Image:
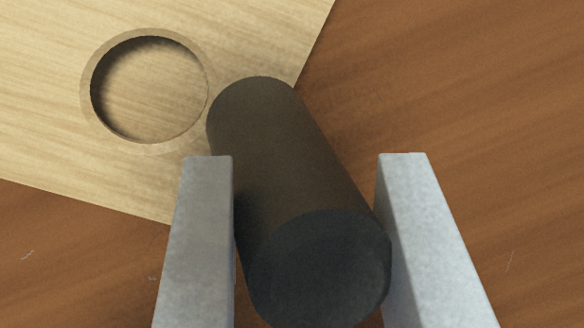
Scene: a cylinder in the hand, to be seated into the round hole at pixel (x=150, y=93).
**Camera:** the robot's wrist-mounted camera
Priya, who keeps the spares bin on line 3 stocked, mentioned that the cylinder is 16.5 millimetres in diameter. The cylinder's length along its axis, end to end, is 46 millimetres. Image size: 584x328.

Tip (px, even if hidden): (254, 119)
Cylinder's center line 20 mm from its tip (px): (279, 175)
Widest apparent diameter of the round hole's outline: 120 px
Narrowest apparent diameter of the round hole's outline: 108 px
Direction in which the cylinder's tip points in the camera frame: [-0.16, -0.36, 0.92]
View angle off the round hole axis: 23.2°
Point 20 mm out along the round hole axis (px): (154, 144)
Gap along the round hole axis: 1.43 cm
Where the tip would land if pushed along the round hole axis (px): (242, 86)
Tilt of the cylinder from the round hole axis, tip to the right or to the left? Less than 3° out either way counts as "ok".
ok
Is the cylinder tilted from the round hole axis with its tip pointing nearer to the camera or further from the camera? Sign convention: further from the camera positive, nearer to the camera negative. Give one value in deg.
2.3
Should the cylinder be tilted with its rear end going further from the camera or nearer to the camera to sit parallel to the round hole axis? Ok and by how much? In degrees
Further, 2.3°
